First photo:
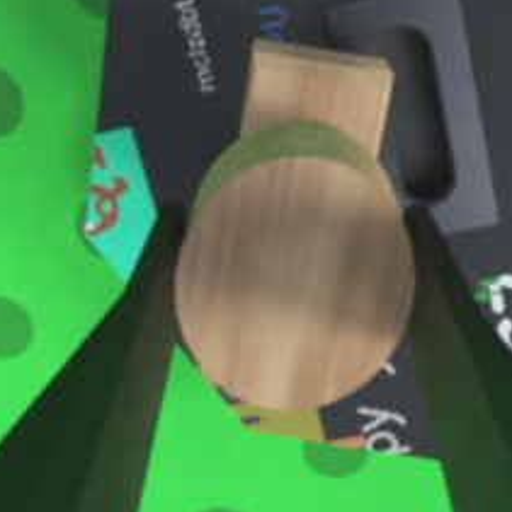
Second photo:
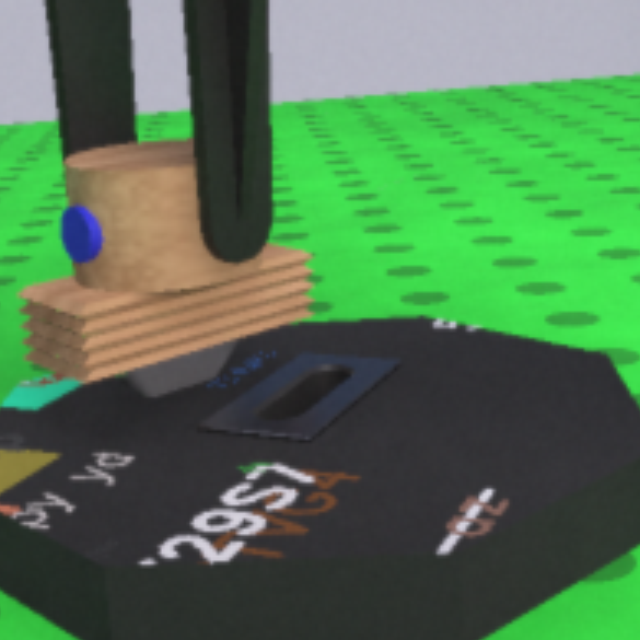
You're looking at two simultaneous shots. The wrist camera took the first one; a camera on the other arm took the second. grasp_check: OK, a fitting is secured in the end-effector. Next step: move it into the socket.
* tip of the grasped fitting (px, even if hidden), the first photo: (292, 194)
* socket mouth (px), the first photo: (414, 119)
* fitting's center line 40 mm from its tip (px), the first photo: (293, 269)
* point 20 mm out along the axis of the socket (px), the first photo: (424, 146)
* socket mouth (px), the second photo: (305, 390)
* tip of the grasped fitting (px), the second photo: (178, 385)
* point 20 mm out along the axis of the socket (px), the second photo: (298, 295)
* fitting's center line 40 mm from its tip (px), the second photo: (165, 194)
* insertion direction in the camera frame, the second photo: [0.07, 0.97, 0.23]
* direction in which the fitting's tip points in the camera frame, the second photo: [0.04, 0.97, 0.24]
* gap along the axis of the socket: 0.002 m
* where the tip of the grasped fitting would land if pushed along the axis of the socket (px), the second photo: (178, 394)
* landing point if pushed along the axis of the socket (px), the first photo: (292, 191)

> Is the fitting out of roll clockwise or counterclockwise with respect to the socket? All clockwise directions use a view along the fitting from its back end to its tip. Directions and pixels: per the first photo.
clockwise

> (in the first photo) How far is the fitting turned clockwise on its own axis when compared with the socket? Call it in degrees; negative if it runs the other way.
23

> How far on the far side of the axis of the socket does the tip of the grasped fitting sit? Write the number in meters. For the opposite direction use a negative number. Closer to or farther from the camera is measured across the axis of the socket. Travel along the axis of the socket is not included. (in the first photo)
0.011

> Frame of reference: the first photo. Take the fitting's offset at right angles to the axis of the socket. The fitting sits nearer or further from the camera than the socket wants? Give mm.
Further, 11 mm.

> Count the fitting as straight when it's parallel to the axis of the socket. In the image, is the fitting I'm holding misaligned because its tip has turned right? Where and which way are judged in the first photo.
No

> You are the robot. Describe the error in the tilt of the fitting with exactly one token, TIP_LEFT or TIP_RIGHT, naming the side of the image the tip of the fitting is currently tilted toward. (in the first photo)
TIP_LEFT

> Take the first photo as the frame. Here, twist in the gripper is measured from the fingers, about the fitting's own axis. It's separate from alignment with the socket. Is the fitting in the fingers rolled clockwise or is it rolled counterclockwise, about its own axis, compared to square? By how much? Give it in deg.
clockwise, 8 degrees

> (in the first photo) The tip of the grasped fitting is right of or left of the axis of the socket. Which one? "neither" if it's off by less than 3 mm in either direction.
left

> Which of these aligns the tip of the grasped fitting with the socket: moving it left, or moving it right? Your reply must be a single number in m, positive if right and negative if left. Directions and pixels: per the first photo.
0.024
